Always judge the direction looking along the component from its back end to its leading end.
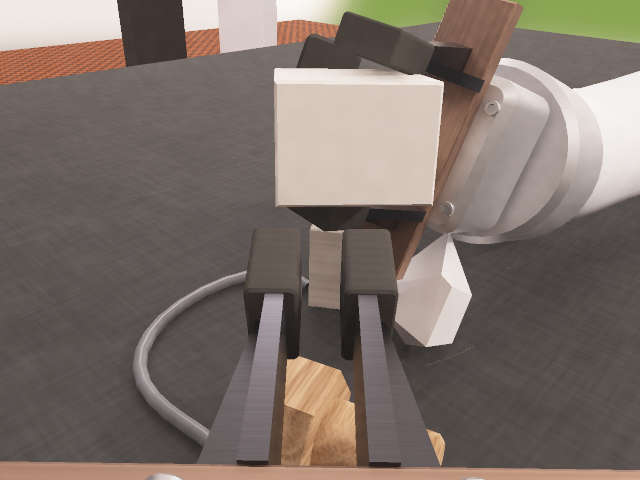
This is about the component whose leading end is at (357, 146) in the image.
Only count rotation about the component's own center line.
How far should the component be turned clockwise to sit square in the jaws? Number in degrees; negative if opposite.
-19
